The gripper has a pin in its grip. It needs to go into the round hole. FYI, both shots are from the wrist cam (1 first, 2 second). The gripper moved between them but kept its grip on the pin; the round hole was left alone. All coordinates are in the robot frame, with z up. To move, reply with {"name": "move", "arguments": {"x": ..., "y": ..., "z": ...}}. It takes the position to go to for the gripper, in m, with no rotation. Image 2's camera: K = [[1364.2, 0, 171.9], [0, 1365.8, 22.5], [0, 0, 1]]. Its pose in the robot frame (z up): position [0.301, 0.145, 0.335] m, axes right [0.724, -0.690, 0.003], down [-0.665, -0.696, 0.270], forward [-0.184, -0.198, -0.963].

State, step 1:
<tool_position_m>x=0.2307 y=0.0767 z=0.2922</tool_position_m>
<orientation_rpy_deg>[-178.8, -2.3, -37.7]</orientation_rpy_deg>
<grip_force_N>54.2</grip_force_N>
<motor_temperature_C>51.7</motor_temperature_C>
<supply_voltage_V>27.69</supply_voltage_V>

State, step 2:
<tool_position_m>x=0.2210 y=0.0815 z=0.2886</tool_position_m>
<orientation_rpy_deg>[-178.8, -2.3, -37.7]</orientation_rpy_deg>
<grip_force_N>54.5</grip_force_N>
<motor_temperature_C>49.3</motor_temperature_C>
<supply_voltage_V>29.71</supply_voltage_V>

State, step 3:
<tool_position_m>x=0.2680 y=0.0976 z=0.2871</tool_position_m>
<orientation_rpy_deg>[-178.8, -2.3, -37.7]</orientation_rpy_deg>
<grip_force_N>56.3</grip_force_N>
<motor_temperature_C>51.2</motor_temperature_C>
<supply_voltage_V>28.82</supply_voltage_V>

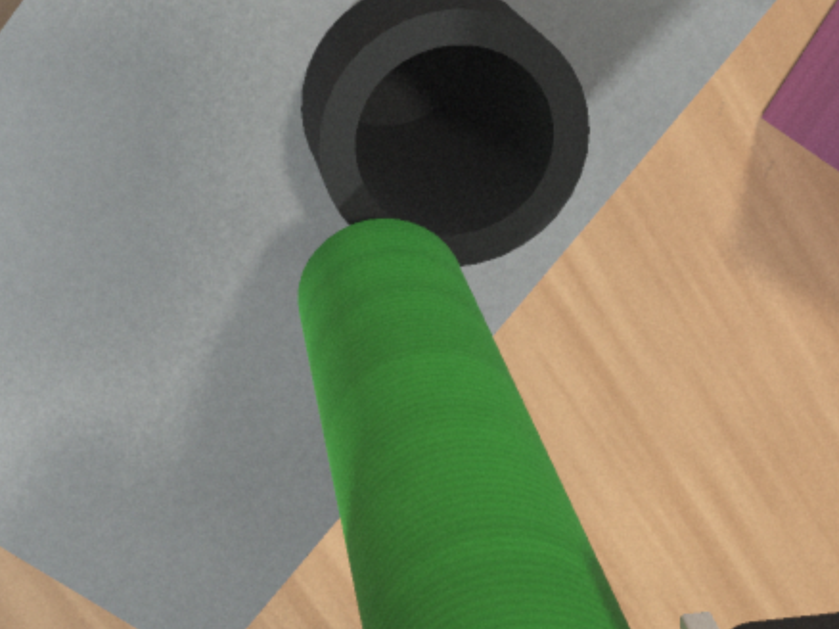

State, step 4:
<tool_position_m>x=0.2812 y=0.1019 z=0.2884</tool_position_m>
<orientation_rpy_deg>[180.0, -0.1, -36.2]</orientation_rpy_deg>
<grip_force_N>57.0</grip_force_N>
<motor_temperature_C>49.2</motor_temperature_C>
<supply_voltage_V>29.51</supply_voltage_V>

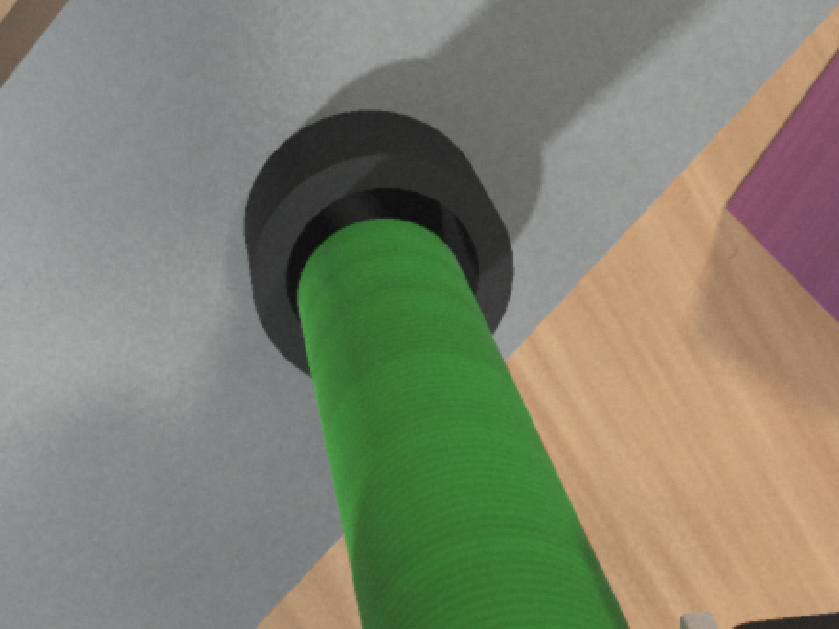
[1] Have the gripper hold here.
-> {"name": "move", "arguments": {"x": 0.2812, "y": 0.1019, "z": 0.2884}}
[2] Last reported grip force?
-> 57.0 N
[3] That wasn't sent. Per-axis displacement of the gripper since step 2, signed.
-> x=0.0602 y=0.0204 z=-0.0002
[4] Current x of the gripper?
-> 0.2812
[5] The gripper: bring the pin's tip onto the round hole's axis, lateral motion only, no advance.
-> {"name": "move", "arguments": {"x": 0.2814, "y": 0.1010, "z": 0.2884}}
